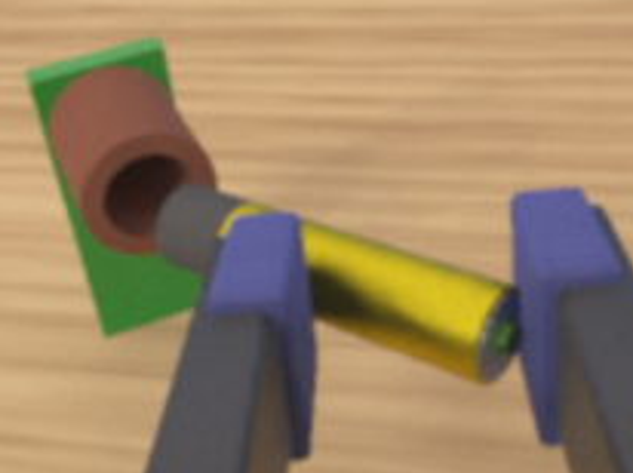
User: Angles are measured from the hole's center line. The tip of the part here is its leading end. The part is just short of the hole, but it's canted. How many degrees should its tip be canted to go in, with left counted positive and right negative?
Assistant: -29.7°

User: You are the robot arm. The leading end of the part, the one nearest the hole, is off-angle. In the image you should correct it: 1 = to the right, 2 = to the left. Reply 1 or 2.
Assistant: 1

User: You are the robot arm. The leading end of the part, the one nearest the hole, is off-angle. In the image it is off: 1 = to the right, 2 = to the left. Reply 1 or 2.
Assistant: 2

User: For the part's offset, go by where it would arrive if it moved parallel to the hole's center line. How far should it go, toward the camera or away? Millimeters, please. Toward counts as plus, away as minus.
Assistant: +3 mm

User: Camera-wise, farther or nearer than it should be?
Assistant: Farther

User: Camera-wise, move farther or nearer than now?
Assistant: Nearer

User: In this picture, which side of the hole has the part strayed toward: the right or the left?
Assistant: It has strayed toward the right.

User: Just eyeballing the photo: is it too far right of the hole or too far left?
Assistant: It's too far right.

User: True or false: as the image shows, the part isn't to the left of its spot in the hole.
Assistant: True
